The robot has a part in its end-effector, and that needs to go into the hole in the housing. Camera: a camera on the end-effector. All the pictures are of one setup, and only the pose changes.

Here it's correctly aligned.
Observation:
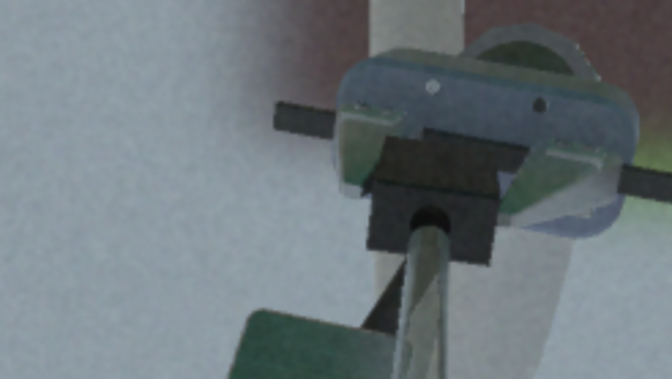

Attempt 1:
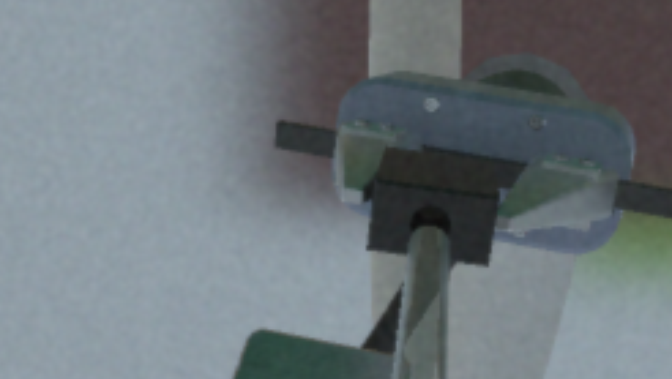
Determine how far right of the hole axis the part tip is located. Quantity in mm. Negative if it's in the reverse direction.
0.0

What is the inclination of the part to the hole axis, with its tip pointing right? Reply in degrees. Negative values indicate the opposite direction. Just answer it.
0

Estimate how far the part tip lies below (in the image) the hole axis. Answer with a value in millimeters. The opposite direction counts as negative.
0.0

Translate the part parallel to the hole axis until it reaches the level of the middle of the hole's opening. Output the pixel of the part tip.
(430, 225)

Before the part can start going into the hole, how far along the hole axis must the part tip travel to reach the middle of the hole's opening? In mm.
Hard to tell when looking along the axis: about 5 to 34 mm. A look from the side would settle it.

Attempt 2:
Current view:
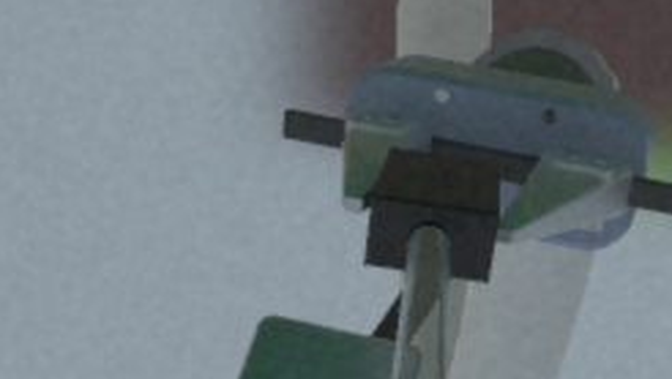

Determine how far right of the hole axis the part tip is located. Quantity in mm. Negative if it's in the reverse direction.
+0.3

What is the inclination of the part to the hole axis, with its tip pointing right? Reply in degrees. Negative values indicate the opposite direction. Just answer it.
-2

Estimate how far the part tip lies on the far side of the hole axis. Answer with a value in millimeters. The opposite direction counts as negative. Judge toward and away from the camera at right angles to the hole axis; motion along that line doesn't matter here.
-3.1

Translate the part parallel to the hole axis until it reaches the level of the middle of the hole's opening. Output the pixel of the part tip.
(432, 229)

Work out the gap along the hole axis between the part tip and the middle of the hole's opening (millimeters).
12.9 mm
